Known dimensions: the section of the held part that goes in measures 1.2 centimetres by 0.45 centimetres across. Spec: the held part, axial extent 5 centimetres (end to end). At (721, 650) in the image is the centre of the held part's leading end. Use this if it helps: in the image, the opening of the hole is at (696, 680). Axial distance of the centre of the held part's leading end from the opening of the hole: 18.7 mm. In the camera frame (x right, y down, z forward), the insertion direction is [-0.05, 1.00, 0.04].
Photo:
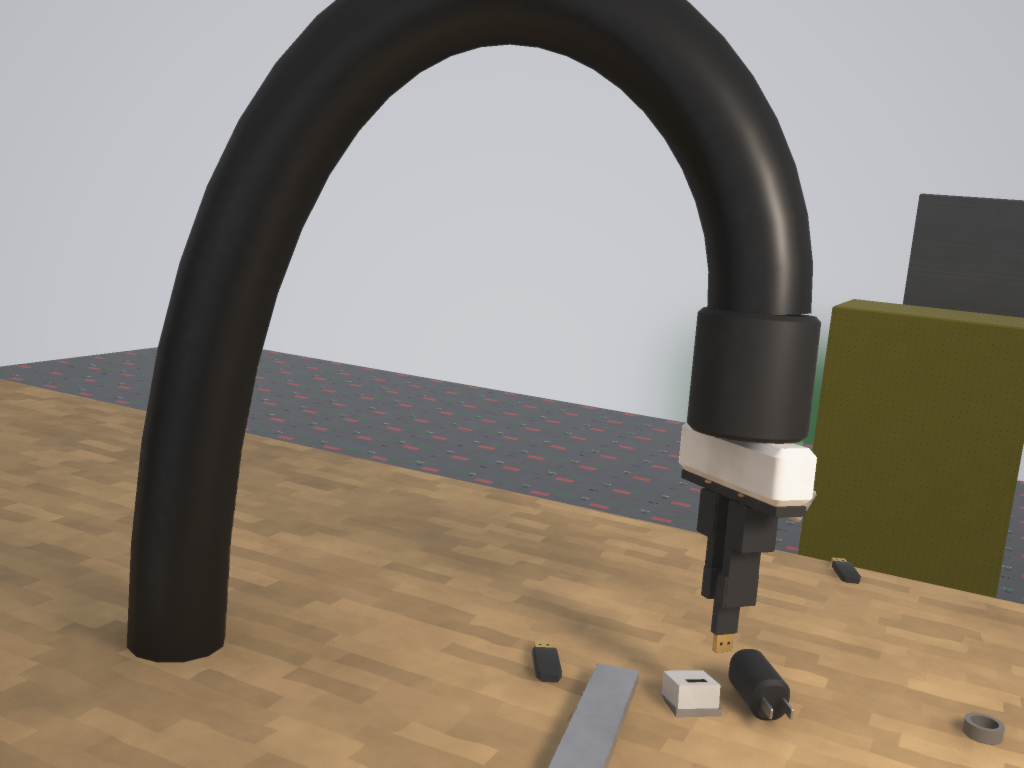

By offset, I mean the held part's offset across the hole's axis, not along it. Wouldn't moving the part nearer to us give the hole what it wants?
Yes
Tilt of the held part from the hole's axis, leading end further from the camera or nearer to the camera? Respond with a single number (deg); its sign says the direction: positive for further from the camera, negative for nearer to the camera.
4.6
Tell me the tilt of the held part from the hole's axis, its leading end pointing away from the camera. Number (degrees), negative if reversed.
4.6
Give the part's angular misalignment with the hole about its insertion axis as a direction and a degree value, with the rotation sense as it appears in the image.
anticlockwise 11.9 deg
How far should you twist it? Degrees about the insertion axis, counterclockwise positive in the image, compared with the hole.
-11.9
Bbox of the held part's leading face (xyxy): [711, 648, 732, 653]
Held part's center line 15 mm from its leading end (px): (724, 627)
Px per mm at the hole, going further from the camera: 0.5
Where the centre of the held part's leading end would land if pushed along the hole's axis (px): (720, 680)
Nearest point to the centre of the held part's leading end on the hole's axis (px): (698, 651)
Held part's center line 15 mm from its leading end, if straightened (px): (723, 627)
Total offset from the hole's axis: 15 mm
